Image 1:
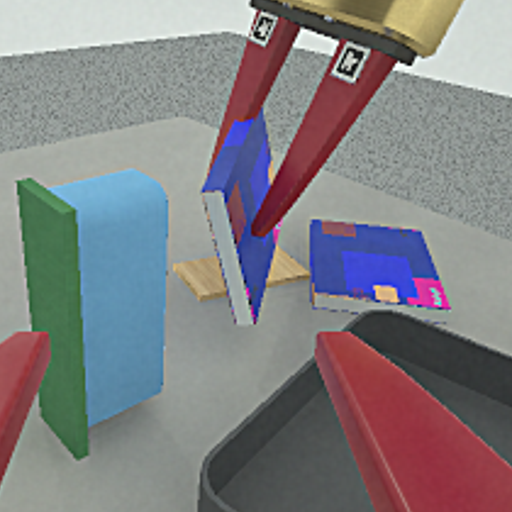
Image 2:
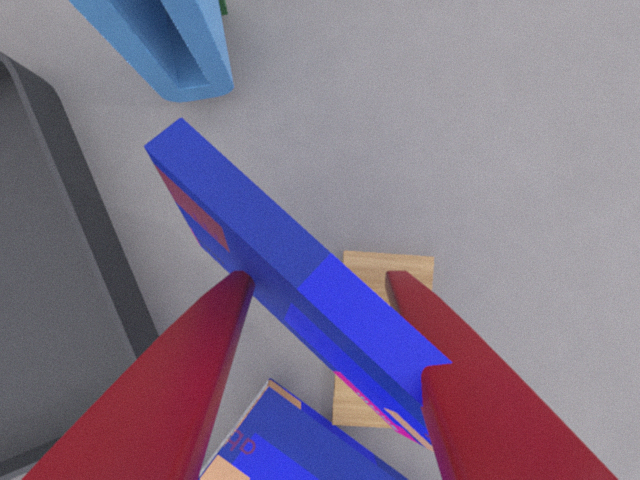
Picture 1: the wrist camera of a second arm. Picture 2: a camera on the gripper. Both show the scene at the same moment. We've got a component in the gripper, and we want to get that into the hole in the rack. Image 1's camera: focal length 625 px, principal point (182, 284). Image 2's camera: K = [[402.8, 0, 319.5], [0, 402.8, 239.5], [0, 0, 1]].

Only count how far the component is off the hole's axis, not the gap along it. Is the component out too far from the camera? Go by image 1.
Yes

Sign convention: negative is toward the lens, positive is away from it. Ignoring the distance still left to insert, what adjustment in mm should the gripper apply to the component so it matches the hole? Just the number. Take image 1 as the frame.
-2.4

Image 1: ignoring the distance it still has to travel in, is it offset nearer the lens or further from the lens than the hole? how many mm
further from the lens, 2.4 mm

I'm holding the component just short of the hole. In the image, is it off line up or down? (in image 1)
down

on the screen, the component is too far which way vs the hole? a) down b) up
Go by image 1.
a

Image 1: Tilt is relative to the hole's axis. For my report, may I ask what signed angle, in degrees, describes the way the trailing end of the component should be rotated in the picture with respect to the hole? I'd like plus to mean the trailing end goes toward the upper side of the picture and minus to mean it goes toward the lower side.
-28°

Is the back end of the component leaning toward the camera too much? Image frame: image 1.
No

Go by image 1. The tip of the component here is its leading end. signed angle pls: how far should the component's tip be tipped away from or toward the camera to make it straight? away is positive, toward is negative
+27°
